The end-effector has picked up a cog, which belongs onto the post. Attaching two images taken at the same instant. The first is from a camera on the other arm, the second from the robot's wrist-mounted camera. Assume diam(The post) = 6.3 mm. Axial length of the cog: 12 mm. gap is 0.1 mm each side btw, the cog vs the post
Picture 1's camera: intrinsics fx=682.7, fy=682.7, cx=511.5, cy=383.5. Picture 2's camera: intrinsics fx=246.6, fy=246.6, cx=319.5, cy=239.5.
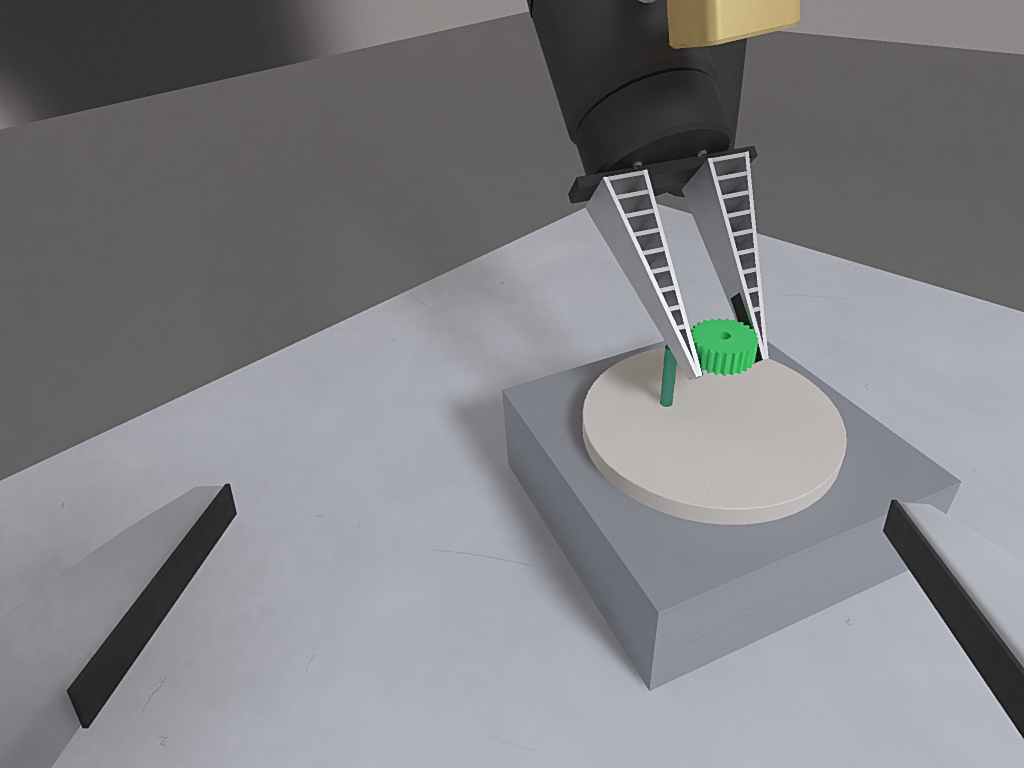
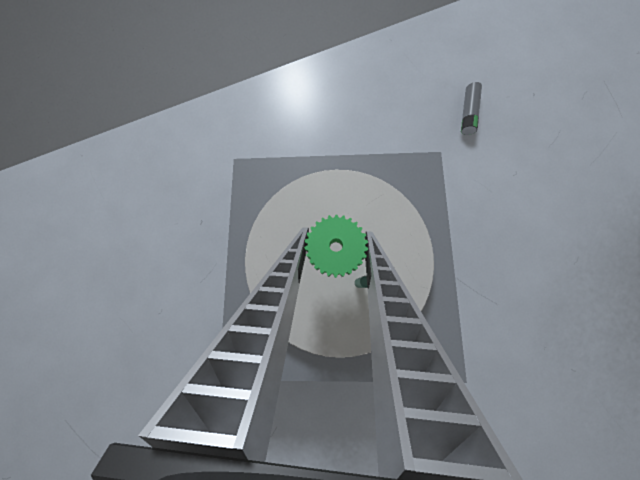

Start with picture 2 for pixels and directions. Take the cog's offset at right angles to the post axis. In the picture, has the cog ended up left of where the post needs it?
Yes
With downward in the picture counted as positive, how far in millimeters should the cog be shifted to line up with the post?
+17.2 mm
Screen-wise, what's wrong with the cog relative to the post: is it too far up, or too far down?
It's too far up on the screen.
